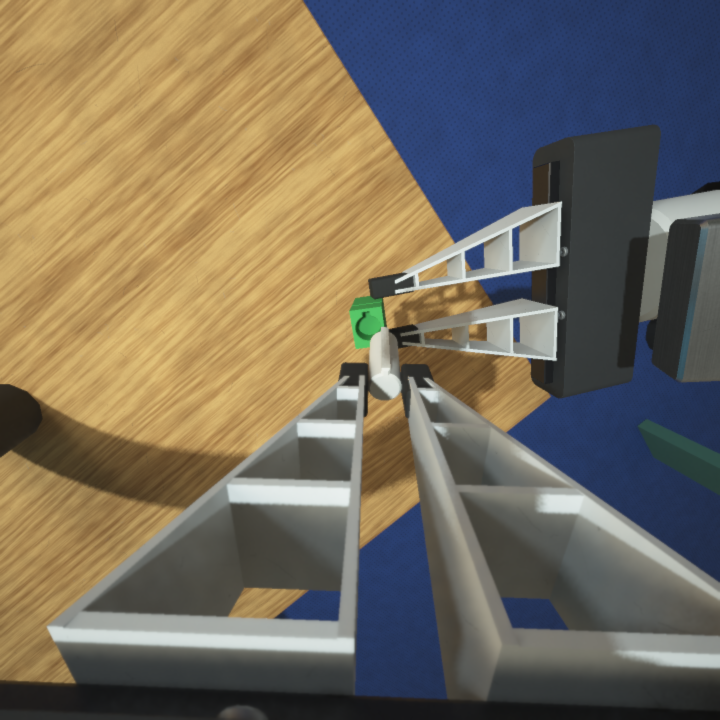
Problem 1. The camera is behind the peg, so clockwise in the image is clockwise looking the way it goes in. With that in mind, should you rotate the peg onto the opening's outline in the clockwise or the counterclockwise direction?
Rotate it in the counterclockwise direction.
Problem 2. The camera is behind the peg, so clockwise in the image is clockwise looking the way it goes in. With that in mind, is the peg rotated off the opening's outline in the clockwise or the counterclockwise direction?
It's rotated off in the clockwise direction.
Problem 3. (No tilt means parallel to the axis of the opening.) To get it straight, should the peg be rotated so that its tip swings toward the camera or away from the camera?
Away from the camera
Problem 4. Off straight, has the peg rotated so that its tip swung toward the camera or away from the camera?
Toward the camera
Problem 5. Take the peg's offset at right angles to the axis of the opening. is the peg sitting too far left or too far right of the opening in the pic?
too far right
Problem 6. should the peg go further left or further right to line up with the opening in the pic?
further left
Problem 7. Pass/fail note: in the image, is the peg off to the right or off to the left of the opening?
Off to the right
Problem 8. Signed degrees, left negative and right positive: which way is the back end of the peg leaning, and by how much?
+3°
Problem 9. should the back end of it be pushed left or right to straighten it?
left
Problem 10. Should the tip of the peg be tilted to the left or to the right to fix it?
The tip should be tilted to the right.
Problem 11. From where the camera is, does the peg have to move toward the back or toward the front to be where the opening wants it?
front
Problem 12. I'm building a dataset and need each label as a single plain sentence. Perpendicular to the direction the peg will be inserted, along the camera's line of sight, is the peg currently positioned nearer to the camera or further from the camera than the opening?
It is positioned further from the camera.
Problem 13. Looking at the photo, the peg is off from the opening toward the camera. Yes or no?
No
